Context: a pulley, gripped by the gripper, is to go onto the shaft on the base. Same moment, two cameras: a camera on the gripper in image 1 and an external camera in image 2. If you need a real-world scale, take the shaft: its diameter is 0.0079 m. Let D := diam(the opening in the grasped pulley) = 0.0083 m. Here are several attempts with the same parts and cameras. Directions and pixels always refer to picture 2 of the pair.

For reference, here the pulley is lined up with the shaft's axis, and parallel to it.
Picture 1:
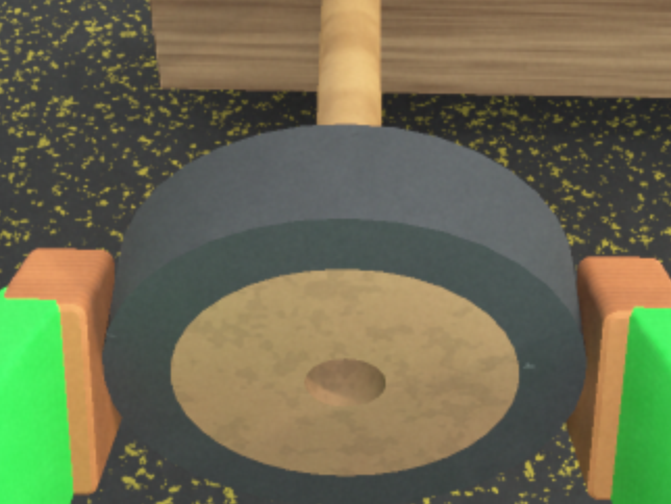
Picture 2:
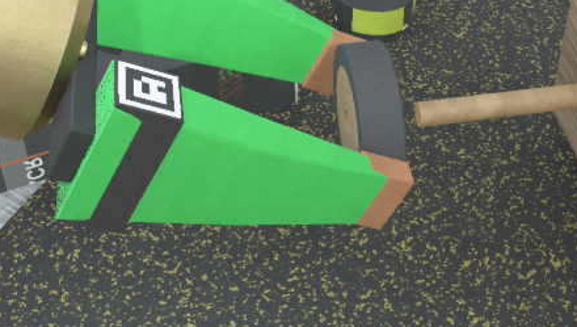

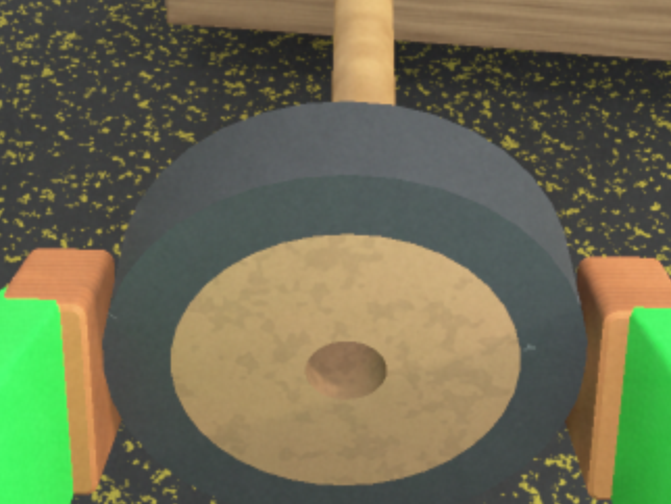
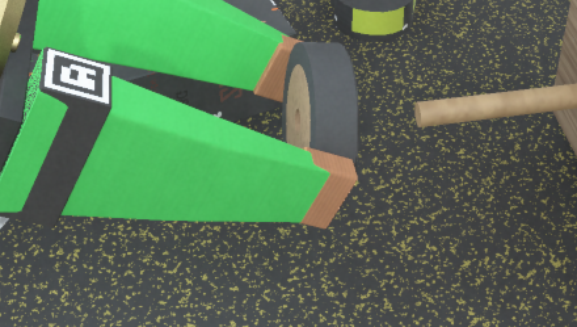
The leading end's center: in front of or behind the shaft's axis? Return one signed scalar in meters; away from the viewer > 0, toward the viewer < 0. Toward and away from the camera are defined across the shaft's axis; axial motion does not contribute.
+0.002
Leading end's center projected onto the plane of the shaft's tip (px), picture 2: [416, 112]

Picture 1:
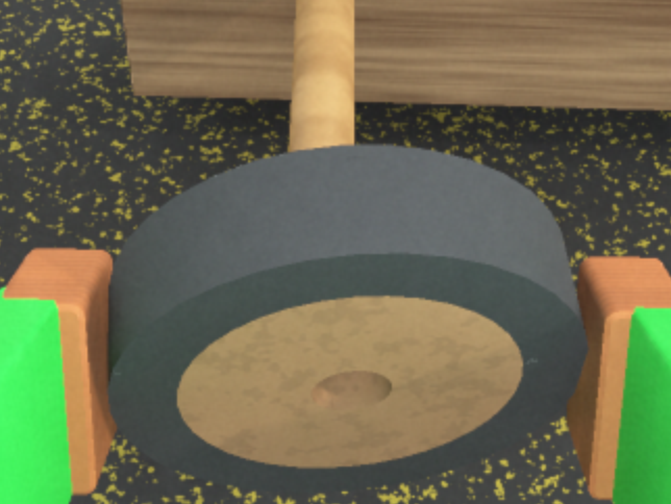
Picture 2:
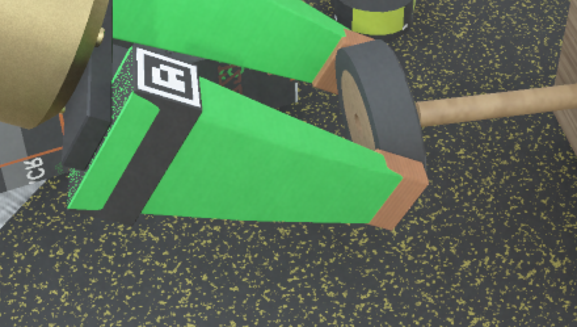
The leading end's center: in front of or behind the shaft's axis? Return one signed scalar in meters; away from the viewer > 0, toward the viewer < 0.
-0.004
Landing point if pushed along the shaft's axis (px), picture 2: [420, 113]

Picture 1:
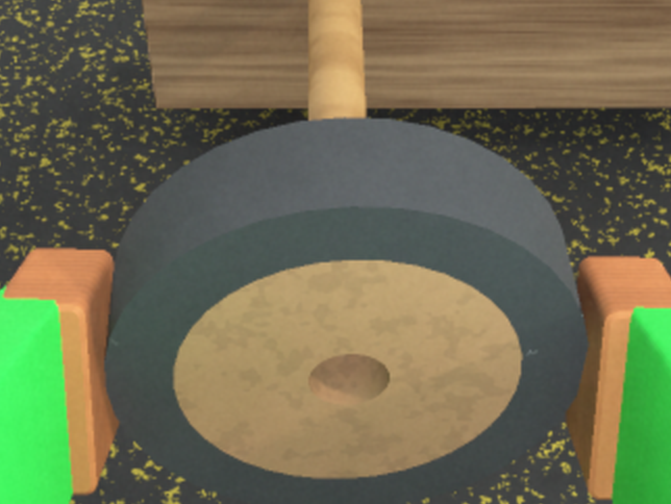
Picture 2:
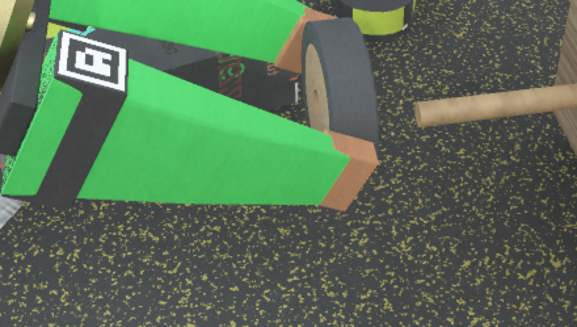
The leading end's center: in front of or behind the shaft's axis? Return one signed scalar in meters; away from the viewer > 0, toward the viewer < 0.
-0.007
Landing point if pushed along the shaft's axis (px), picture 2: [420, 90]

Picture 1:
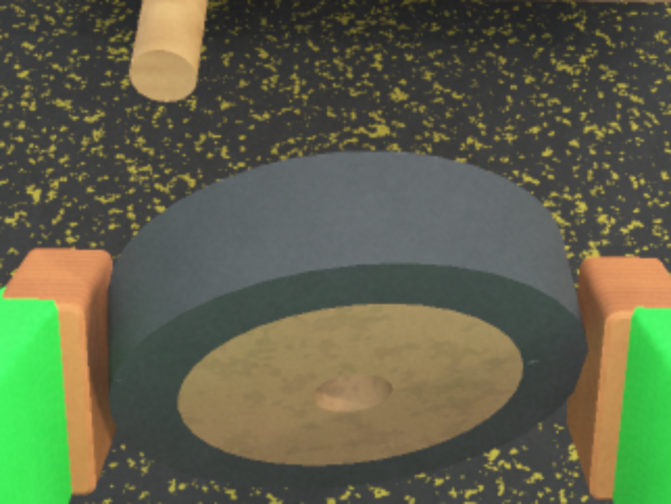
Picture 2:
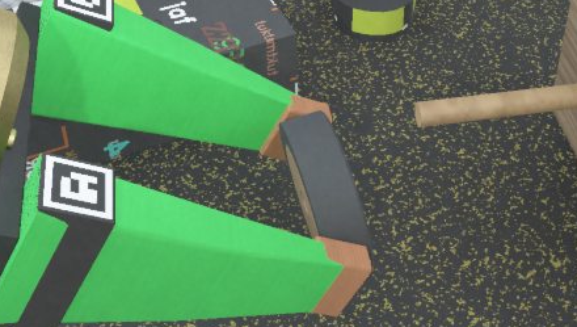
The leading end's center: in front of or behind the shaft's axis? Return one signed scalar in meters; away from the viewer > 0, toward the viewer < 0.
-0.010
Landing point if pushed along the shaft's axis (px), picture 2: [434, 177]

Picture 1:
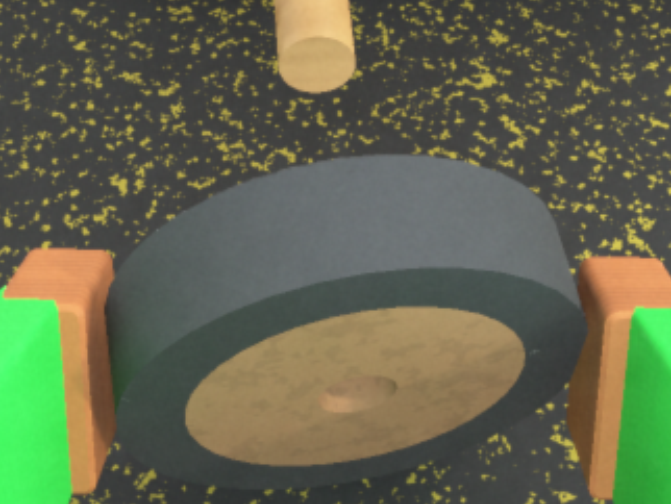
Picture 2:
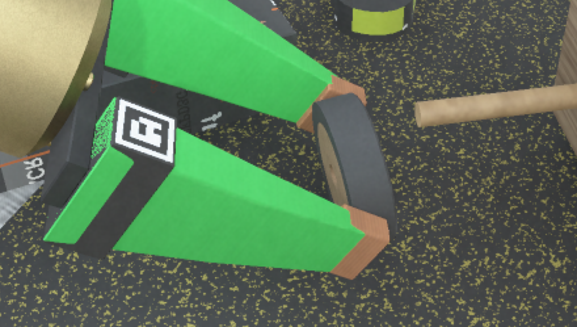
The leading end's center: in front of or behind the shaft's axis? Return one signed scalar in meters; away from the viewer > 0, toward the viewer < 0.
+0.013
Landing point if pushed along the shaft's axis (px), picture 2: [414, 160]
